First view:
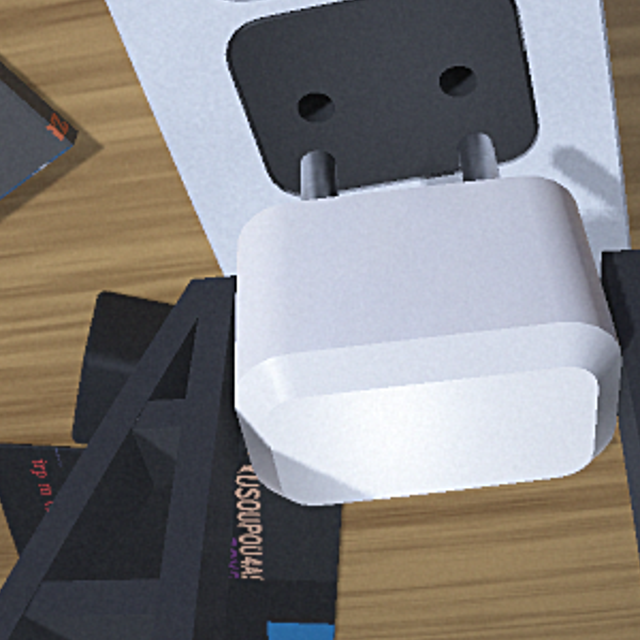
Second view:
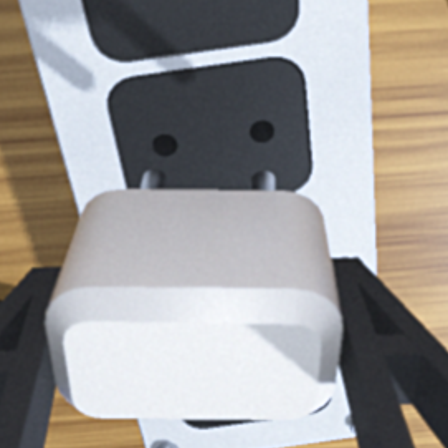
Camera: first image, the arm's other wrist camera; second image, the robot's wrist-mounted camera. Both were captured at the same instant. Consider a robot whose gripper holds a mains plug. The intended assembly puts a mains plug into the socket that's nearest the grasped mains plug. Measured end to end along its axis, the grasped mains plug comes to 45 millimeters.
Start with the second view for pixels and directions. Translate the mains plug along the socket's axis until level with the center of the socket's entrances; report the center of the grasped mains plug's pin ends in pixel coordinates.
(207, 142)
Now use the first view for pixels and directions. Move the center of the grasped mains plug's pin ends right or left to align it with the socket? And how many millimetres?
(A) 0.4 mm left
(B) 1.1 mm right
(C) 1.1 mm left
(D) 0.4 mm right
C
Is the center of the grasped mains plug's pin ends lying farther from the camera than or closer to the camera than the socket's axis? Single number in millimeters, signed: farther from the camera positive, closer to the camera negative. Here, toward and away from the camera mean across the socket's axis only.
-0.9
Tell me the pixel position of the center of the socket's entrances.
(386, 94)
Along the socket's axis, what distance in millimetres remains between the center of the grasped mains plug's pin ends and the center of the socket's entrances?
13.7 mm
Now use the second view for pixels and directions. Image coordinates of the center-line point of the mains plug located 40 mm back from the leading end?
(195, 345)
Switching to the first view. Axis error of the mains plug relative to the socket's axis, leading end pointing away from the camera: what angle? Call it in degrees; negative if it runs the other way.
1
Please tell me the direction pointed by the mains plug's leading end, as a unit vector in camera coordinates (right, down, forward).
[-0.08, -0.71, 0.69]
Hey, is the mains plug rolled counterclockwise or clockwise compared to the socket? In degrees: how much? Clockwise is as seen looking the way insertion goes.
Clockwise, 8°
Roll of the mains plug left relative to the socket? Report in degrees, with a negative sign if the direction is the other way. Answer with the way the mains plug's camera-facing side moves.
-8
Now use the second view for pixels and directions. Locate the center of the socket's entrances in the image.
(213, 138)
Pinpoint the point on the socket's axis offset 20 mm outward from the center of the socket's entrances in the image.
(217, 193)
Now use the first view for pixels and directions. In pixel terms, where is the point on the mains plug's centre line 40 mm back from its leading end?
(430, 403)
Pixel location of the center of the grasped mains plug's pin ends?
(396, 153)
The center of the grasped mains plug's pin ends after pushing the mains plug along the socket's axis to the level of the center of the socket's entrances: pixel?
(395, 88)
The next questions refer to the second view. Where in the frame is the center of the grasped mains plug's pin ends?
(209, 179)
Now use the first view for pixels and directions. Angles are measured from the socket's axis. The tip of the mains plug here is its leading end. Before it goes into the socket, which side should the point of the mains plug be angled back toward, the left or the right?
It should be angled back toward the right.
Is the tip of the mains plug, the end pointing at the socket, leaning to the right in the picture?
No
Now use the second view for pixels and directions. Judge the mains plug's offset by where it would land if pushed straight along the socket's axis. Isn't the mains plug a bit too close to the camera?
No
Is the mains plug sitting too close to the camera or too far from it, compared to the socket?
Too far
